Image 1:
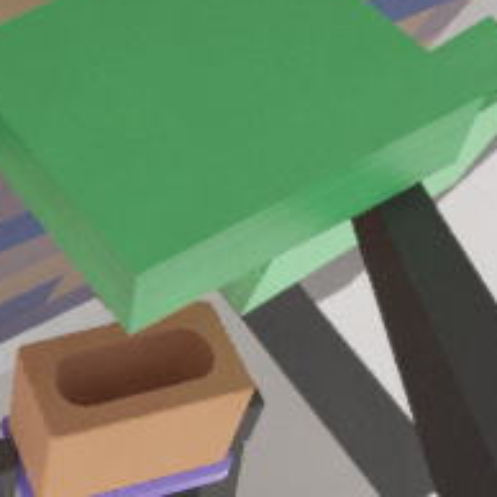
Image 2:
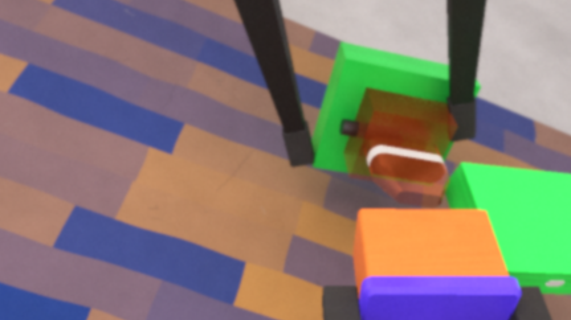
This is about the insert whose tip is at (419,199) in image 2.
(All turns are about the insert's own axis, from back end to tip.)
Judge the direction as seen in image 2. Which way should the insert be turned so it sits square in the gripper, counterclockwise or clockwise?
counterclockwise

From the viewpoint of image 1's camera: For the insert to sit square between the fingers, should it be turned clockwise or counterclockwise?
clockwise

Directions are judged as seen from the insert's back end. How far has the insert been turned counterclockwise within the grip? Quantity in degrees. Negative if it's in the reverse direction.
+25.8

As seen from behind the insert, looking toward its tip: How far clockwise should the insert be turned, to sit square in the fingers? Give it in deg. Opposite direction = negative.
+25.8

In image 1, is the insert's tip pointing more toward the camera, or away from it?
away
